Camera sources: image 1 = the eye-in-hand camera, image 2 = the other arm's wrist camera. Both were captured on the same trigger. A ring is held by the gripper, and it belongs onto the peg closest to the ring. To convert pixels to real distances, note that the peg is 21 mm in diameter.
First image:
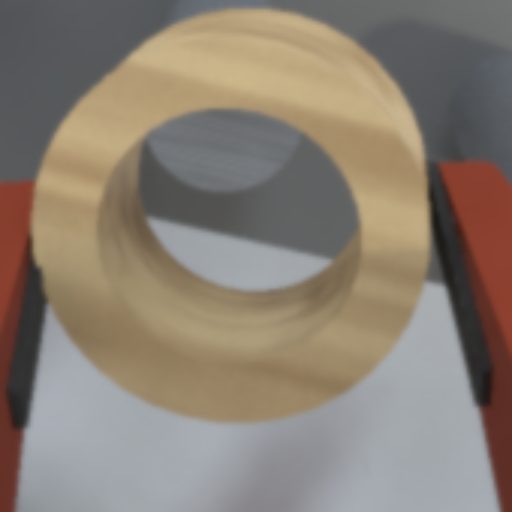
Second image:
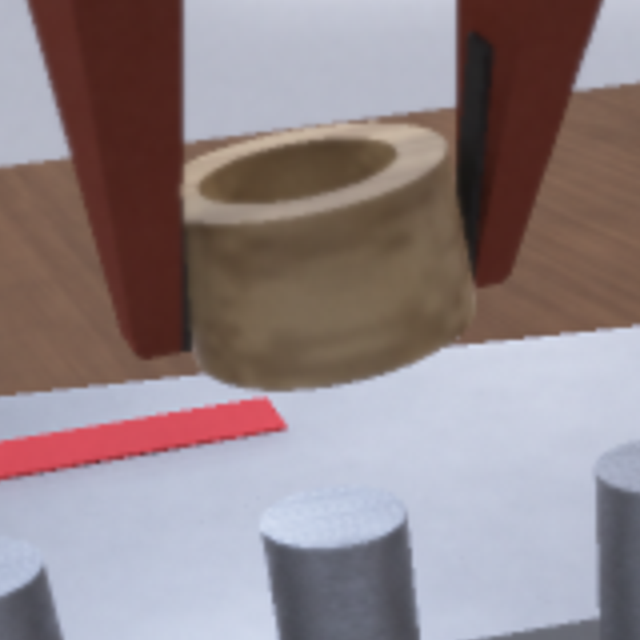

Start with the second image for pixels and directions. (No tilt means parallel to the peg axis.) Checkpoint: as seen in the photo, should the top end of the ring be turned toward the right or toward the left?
right

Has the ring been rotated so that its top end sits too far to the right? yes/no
no

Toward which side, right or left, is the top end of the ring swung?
left

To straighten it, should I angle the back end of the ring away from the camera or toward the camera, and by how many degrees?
Away from the camera, 3 degrees

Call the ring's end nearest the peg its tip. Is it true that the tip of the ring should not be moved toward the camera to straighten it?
No

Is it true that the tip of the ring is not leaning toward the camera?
Yes

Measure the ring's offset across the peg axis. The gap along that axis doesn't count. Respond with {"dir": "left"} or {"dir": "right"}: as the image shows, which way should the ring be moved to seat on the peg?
{"dir": "left"}

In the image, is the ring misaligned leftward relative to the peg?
No

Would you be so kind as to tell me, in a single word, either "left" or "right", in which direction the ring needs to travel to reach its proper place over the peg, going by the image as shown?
left
